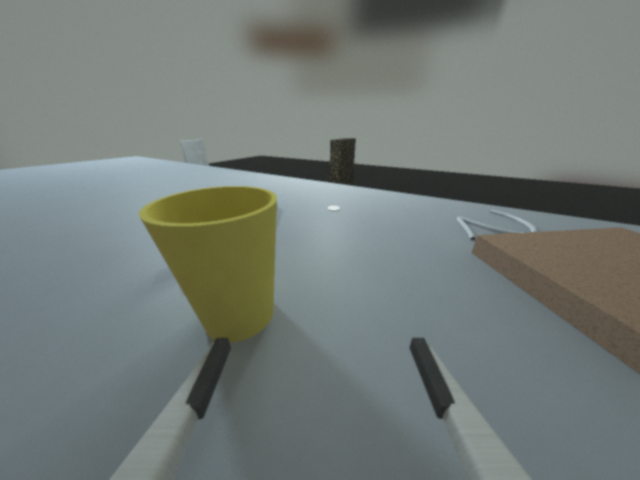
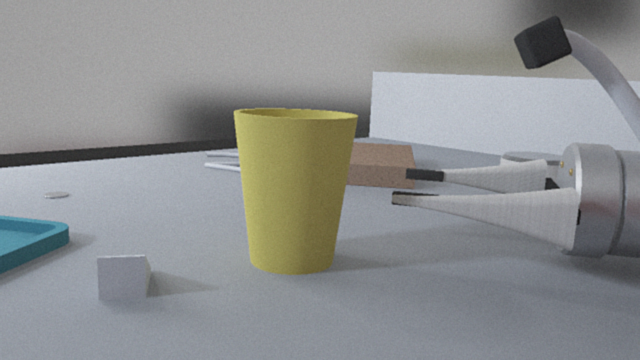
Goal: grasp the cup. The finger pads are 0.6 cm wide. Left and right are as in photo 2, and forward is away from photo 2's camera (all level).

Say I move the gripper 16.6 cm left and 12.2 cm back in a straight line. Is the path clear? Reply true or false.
false
